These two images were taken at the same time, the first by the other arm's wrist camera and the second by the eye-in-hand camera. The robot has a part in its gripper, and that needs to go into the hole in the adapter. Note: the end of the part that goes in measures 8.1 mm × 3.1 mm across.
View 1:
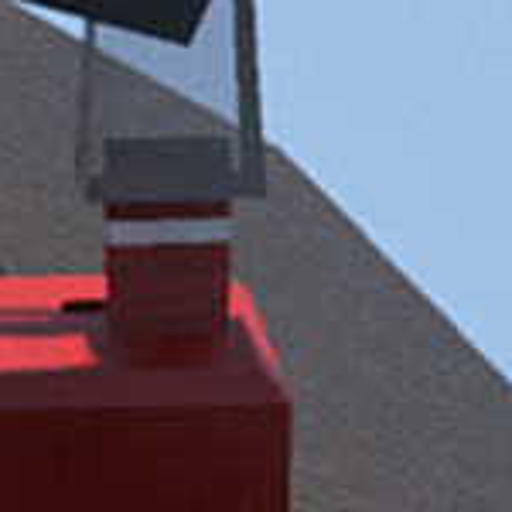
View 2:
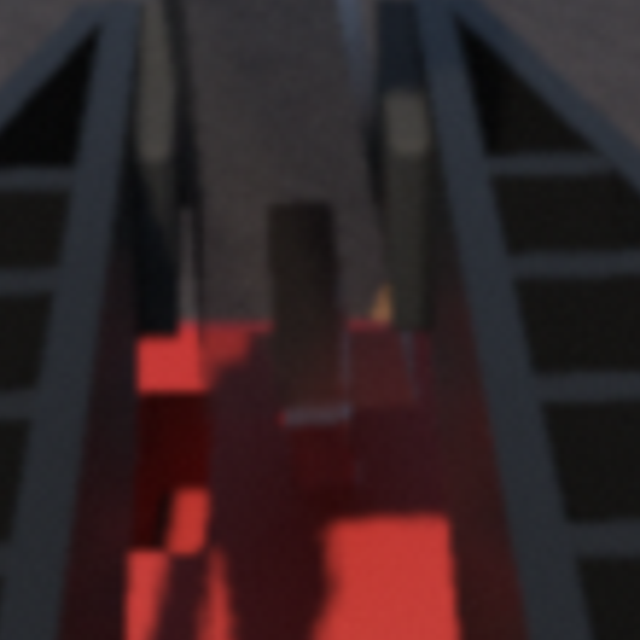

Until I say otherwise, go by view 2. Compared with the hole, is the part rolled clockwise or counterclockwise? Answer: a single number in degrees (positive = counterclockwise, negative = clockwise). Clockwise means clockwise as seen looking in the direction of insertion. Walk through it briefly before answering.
Across its tip, its midline runs from (295, 423) to (353, 419)
Matched to the hole, that would run from (295, 421) to (353, 421)
So it's rolled about 5° counterclockwise
So: 5
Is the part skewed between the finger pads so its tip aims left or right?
Right
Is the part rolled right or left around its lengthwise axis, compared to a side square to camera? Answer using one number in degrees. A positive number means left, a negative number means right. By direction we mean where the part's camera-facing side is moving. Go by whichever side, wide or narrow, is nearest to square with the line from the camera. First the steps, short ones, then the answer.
Across its tip, its midline runs from (295, 423) to (353, 419)
Square to the camera, that would run from (295, 426) to (353, 416)
So it's rolled about 6° left
So: 6
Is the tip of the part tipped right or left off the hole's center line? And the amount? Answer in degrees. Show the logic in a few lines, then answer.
Tip at (324, 421)
30 mm back along its center line: (265, 34)
If it were straight, that would be at (264, 36)
The difference has a component of 1.3 px right
At about 23.39 px/mm, that's 1.3 / 23.39 = 0.1 mm
Its tail end leans asin(0.1 / 30) = 0° that way
So: 0 degrees
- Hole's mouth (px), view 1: (125, 305)
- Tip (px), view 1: (166, 329)
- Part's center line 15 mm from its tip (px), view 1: (167, 105)
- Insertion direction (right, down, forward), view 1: [0.02, 0.94, 0.35]
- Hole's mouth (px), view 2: (167, 469)
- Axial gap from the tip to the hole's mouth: 0.2 mm
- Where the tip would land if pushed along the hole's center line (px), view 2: (324, 423)
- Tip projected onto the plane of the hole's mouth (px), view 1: (166, 332)
